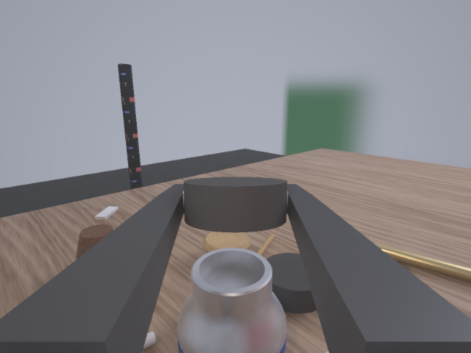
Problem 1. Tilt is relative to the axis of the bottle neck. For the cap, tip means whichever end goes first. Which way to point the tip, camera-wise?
Away from the camera.
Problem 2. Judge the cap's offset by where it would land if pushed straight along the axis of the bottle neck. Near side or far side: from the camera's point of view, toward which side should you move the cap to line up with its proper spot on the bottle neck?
Far side
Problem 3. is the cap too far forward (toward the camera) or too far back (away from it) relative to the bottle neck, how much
too far forward, 17 mm
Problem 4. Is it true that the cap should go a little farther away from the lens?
Yes
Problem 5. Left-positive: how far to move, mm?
2 mm
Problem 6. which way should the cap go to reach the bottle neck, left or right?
left
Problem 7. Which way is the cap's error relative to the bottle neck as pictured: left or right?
Right
